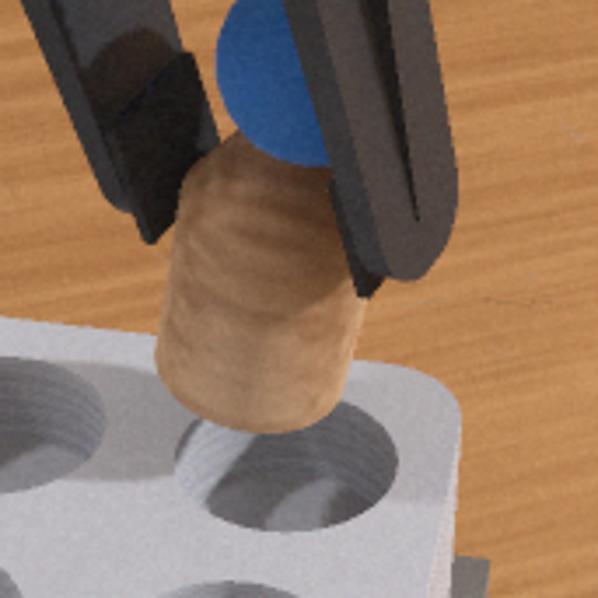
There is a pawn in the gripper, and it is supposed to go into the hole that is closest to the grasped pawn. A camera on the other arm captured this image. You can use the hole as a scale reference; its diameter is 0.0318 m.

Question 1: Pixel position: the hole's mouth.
(286, 458)
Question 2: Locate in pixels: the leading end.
(249, 367)
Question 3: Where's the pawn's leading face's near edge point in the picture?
(248, 432)
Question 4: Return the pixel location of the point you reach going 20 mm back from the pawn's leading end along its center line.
(273, 258)
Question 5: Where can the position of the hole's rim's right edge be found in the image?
(397, 458)
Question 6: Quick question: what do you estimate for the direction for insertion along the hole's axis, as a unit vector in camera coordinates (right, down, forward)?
[-0.06, 0.73, 0.68]
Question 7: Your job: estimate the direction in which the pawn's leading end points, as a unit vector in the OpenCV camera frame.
[-0.24, 0.64, 0.73]
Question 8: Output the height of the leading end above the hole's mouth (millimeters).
12.2
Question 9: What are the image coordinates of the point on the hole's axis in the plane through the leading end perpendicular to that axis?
(286, 390)
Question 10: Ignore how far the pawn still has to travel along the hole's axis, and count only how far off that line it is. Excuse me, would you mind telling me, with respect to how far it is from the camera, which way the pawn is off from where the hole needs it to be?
Too far from the camera
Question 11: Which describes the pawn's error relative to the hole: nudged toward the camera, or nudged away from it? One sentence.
It's nudged away from the camera.
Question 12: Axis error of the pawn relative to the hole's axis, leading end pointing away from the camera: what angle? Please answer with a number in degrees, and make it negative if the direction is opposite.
7
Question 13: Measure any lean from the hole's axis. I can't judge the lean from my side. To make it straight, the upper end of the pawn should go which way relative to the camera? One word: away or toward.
away
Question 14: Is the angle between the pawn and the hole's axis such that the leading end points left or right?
Left
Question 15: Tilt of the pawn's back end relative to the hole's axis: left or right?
Right
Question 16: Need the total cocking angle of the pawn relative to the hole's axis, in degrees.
12
